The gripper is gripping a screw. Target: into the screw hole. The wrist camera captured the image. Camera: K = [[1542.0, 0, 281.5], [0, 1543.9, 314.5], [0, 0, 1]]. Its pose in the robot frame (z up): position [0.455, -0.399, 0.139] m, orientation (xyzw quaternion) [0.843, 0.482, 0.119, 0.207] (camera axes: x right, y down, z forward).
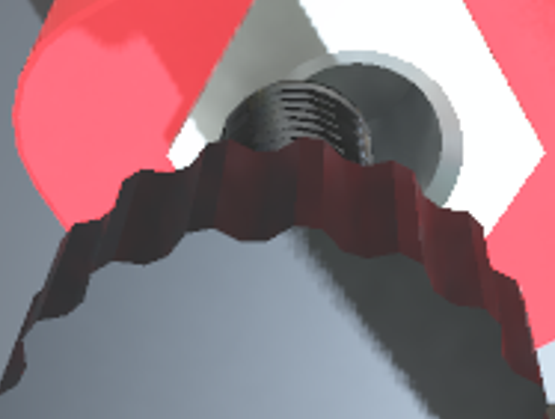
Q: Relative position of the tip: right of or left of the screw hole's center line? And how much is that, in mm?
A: 4.5 mm left
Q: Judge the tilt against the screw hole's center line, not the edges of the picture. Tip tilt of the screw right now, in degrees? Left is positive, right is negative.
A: -2.1°
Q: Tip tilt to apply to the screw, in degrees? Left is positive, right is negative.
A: +2.1°
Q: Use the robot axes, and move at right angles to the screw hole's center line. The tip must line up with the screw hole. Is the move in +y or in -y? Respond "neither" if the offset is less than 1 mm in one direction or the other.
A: +y
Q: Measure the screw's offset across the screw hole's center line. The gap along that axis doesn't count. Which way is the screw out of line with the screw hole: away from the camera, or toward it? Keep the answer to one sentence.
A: It is out of line toward the camera.
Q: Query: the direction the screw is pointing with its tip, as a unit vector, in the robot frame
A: [0.02, 0.03, -1.00]
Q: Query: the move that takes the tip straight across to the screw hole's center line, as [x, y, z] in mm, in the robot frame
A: [2.7, 3.8, 0.0]
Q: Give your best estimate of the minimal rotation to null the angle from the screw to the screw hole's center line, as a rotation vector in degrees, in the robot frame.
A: [-2, 1, 0]
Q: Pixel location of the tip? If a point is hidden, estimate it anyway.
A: x=296, y=150
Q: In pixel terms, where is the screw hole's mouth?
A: x=355, y=153
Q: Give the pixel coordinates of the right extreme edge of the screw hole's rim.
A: x=443, y=147
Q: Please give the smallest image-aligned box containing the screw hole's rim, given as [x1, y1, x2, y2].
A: [268, 70, 443, 233]
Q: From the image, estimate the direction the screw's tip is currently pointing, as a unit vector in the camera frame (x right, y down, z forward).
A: [0.04, -0.46, 0.88]
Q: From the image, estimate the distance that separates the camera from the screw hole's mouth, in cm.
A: 11.9 cm
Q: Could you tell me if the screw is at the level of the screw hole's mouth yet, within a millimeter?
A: Yes
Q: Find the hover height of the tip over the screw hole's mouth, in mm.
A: 0.4
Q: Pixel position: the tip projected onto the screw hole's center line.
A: x=356, y=155
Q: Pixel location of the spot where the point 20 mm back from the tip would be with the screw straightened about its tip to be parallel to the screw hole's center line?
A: x=298, y=265
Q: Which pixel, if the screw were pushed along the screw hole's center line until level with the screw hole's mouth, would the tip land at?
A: x=296, y=149
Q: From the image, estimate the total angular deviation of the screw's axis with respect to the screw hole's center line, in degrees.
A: 2.1
